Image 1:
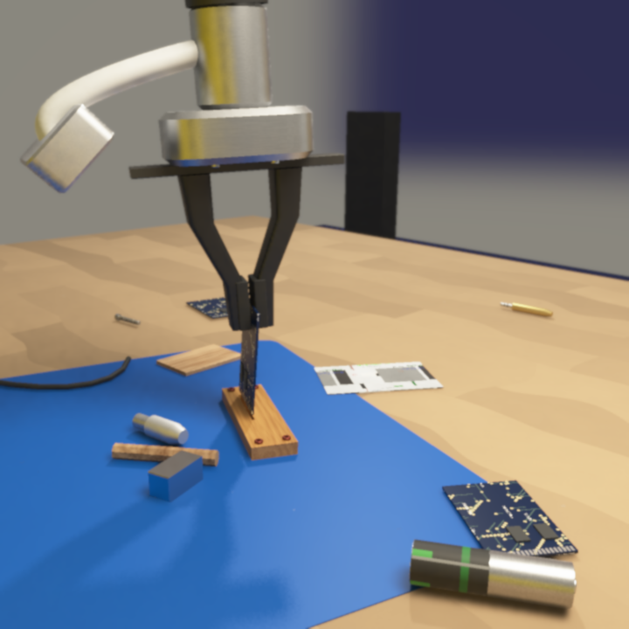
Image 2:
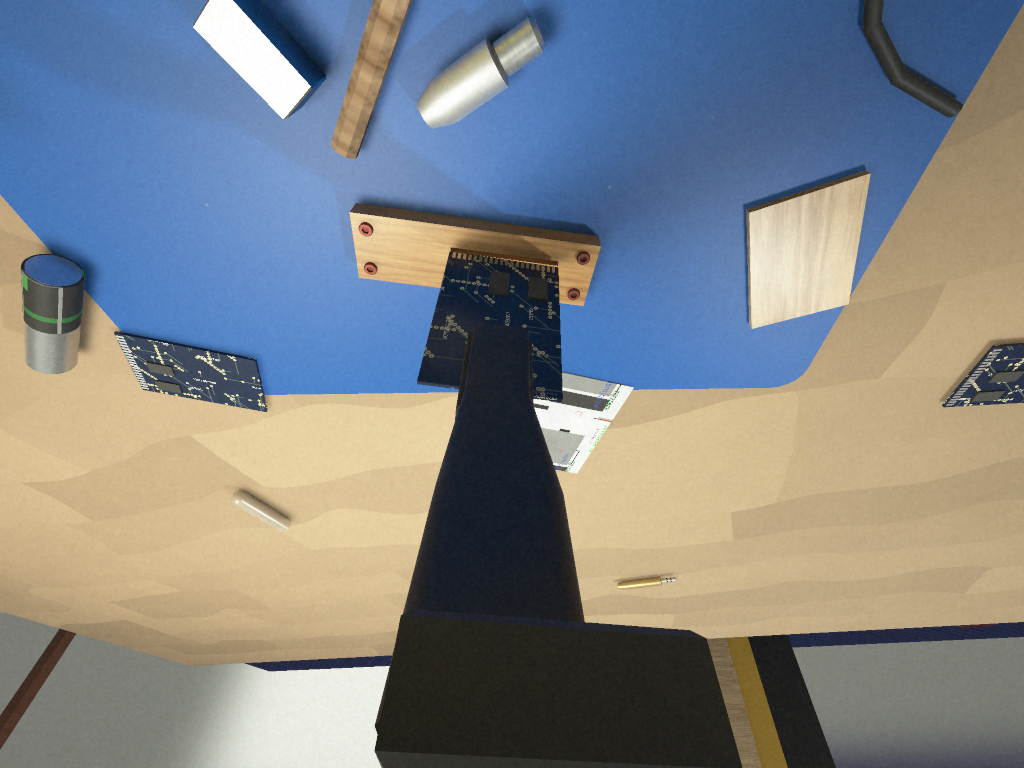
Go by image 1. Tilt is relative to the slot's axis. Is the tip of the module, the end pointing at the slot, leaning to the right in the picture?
No
